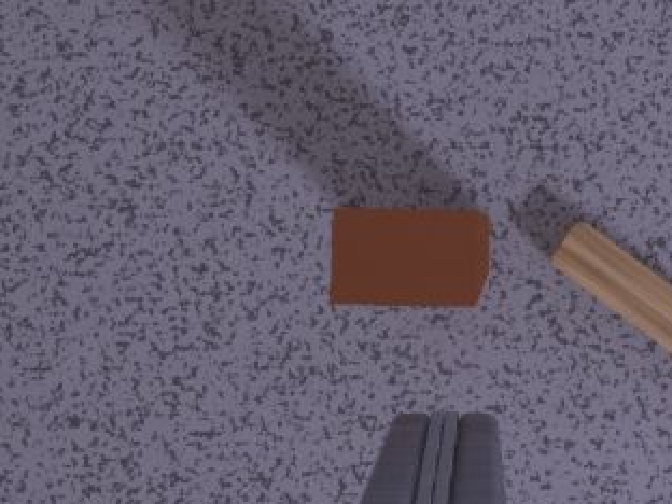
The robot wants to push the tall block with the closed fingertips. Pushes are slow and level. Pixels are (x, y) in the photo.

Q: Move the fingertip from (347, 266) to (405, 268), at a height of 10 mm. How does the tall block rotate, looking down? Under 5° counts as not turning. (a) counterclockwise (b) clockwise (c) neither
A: a

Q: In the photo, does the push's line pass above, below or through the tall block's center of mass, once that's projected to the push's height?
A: Below it

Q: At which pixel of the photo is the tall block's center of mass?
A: (430, 249)

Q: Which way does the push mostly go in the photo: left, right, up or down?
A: right
